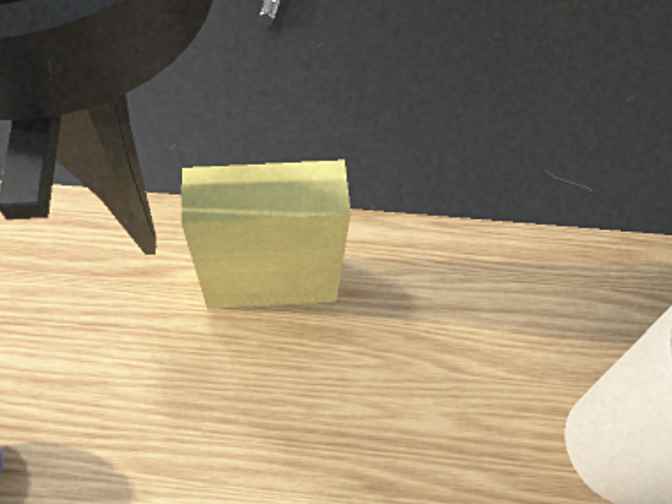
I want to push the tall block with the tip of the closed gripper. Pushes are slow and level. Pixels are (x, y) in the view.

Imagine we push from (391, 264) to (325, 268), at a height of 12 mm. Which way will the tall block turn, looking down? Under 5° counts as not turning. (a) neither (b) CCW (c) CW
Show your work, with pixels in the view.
In the view, it goes mostly left.
The center of mass is at (268, 242). Projected to the push's height, it's at (269, 271).
The push's line passes through the center of mass.
Pushing left, through the center of mass, slides it with almost no turn.
Answer: a
